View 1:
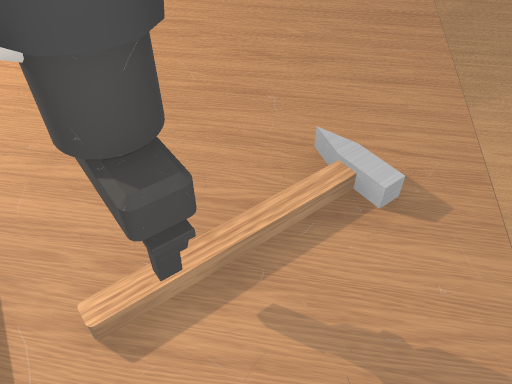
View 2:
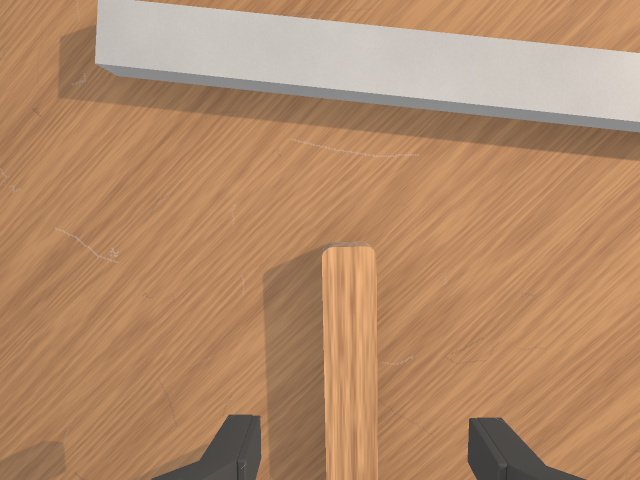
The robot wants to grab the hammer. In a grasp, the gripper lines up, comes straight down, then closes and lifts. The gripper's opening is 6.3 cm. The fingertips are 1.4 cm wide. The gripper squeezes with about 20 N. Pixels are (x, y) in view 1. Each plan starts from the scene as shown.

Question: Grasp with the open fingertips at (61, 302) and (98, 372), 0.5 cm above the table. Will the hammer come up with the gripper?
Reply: No.

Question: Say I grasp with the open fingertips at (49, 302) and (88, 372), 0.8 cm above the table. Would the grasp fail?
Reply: Yes.
